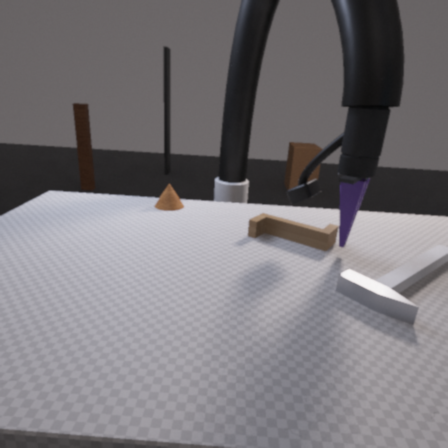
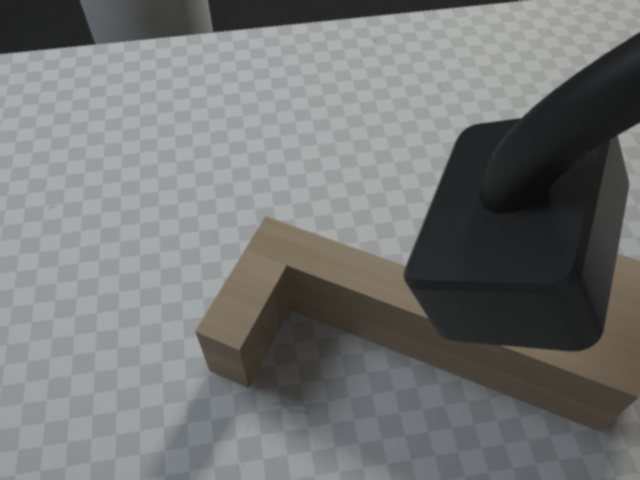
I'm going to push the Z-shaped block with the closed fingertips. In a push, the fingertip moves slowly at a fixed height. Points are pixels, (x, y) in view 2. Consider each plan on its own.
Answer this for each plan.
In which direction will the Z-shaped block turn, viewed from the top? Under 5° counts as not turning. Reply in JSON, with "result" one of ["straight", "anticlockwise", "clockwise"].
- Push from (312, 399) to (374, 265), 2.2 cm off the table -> {"result": "clockwise"}
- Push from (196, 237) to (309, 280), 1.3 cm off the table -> {"result": "straight"}
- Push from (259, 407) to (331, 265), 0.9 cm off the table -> {"result": "clockwise"}
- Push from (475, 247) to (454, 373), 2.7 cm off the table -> {"result": "clockwise"}
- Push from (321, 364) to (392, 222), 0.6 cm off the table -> {"result": "clockwise"}
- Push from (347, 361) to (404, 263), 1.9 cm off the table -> {"result": "clockwise"}
